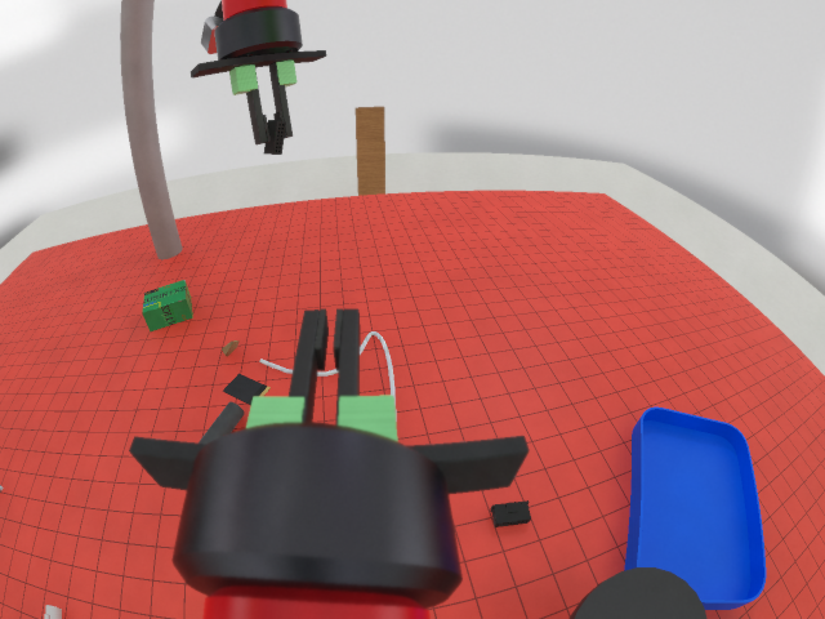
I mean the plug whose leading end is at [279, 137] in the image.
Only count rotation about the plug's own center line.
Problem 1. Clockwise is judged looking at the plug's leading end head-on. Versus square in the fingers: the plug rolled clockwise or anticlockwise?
clockwise
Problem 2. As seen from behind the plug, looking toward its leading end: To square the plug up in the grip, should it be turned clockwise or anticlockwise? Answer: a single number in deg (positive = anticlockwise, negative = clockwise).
-16
